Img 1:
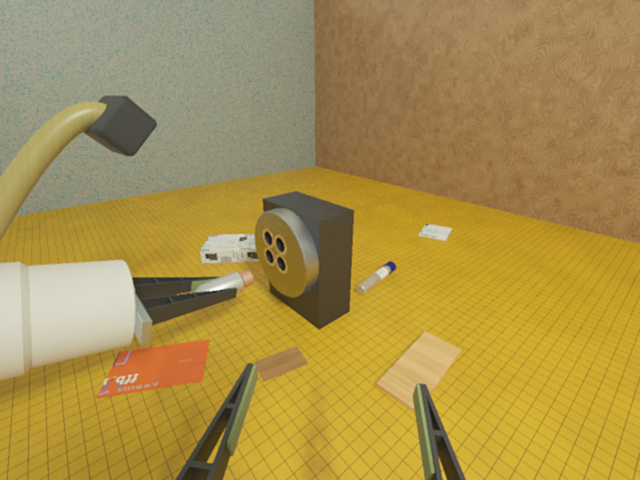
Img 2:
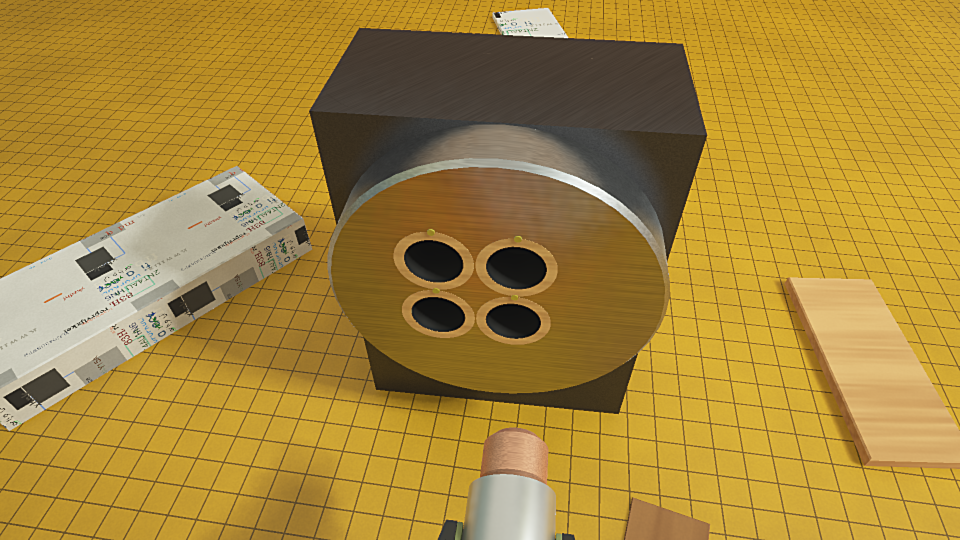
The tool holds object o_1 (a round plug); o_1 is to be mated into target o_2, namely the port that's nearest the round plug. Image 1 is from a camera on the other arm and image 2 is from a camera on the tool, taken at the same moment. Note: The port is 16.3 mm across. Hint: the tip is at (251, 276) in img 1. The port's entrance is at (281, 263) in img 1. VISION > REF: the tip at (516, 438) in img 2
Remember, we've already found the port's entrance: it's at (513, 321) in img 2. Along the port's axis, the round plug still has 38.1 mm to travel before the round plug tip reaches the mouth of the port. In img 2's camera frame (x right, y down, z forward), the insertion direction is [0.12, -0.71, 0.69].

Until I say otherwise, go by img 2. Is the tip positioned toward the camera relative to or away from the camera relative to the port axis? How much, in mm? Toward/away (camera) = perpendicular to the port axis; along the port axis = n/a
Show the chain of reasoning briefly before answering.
Img 2: tip at (516, 438), port at (513, 321)
Img 1: tip at (251, 276), port at (281, 263)
Let g be the gap along the axis, d the offset away from img 2's camera, and s the offset to the right in img 2
s ≈ 3.8 mm
In img 2 it looks 28.6 mm out along the axis: 0.78 g + 0.63 d - 0.01 s = 28.6
In img 1 it looks 0.9 mm across the axis (down is positive): 0.83 d + 0.56 s = 0.9
Solving: g = 37.9 mm, d = -1.5 mm
Answer: Toward, 1.5 mm
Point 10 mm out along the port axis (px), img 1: (273, 266)
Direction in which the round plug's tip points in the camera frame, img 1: [0.75, -0.27, 0.61]
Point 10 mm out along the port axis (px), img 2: (510, 349)
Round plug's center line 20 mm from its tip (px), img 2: (509, 520)
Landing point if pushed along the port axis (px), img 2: (526, 319)
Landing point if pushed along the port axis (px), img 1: (283, 264)
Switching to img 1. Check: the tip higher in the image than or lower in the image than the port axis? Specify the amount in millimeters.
Lower, 1.0 mm
